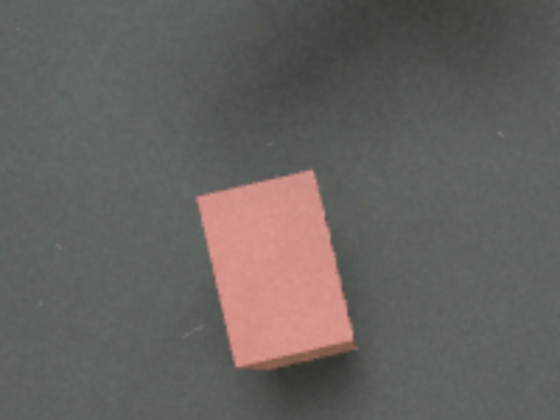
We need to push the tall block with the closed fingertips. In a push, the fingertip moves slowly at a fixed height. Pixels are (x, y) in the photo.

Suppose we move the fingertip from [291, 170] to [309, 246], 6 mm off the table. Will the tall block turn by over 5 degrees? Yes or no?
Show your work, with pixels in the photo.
In the photo, it goes mostly down.
The center of mass is at [287, 282]. Projected to the push's height, it's at [295, 293].
The push's line passes right of the center of mass.
Pushing down, right of the center of mass, turns it clockwise.
Answer: Yes
